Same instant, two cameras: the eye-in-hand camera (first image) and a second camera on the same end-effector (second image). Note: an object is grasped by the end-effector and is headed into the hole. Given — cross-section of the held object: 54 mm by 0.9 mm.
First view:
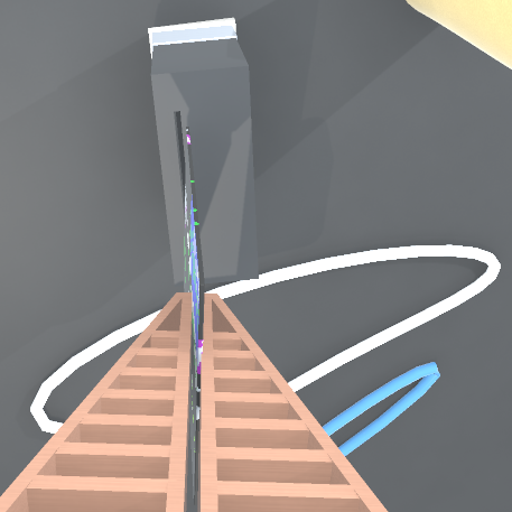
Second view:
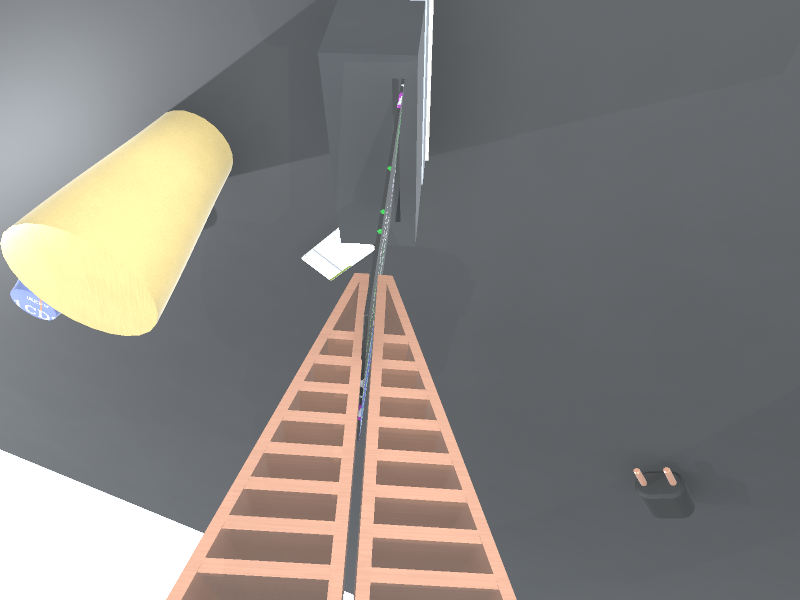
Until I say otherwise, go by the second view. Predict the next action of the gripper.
Twist the object 6° counterclockwise, as seen from its tail end. Move the object 3.1 mm away from the camera. Then push it straight in.
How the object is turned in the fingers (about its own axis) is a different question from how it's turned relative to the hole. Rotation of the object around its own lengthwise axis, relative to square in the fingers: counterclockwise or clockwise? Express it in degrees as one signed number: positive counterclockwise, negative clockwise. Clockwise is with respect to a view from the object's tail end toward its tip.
0
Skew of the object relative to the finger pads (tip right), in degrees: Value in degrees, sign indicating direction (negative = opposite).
3
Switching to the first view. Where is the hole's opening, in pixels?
[185, 193]
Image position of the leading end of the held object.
[186, 207]
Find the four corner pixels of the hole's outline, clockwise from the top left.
[173, 113], [180, 112], [195, 265], [189, 266]
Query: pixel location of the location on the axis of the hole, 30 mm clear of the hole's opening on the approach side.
[188, 241]
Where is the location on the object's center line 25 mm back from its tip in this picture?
[188, 247]
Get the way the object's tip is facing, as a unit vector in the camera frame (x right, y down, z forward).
[-0.03, -0.40, 0.92]
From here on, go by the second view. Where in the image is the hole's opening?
[396, 158]
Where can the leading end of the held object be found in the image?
[395, 157]
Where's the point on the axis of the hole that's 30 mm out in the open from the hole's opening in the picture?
[387, 218]
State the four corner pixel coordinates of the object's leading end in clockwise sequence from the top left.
[401, 82], [404, 83], [390, 216], [388, 216]
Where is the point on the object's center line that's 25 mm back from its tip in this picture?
[387, 209]
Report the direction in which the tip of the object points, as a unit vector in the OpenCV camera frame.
[0.09, -0.77, 0.63]
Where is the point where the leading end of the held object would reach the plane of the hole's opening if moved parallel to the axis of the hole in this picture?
[396, 150]
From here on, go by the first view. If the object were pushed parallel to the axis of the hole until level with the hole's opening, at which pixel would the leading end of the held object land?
[185, 202]
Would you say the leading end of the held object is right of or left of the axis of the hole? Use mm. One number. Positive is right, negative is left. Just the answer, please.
0.1
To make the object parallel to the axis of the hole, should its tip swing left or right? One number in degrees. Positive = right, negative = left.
0
